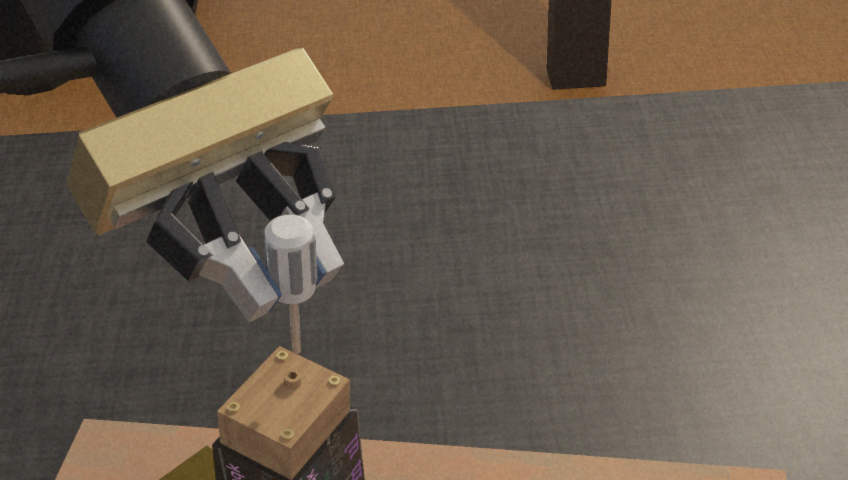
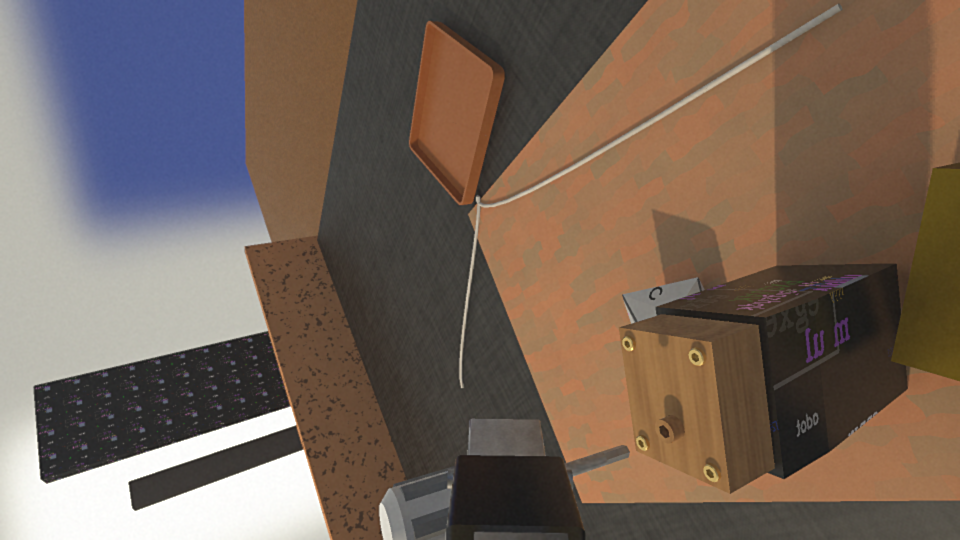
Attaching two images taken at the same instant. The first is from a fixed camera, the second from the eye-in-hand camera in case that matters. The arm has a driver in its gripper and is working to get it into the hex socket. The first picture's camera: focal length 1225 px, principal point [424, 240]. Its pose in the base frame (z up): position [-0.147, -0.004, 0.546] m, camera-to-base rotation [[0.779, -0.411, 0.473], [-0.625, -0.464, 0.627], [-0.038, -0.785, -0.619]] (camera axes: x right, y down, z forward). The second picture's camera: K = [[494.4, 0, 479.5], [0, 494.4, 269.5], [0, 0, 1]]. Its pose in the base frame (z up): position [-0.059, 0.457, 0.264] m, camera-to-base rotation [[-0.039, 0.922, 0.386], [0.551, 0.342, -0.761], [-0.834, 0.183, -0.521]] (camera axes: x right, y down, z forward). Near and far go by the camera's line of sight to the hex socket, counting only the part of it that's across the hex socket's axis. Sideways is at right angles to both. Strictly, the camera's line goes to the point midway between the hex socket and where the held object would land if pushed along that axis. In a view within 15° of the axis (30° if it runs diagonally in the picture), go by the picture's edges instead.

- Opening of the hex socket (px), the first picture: [292, 375]
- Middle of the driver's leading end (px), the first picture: [296, 350]
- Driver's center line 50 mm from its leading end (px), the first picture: [292, 280]
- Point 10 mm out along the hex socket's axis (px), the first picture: [292, 361]
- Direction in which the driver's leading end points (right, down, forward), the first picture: [-0.03, 0.70, 0.71]
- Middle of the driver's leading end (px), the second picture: [626, 450]
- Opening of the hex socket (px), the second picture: [664, 431]
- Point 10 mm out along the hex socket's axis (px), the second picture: [643, 441]
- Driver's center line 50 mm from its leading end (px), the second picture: [496, 494]
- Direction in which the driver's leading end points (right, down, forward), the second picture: [0.90, -0.11, 0.42]
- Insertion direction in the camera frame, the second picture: [0.88, -0.18, 0.44]
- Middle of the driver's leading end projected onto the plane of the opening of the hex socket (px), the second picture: [661, 434]
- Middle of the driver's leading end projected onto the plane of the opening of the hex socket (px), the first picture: [297, 374]
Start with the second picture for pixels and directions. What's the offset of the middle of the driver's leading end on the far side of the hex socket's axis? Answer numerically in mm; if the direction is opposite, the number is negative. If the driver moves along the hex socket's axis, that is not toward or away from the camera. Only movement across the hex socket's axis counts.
2.4
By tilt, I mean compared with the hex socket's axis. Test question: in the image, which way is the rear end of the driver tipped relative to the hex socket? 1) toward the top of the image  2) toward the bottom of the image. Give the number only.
1
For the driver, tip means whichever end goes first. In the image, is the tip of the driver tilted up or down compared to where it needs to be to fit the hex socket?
down
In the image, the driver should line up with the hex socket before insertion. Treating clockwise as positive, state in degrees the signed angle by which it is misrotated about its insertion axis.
+20°
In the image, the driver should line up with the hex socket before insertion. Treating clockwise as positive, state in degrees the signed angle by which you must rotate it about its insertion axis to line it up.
-20°
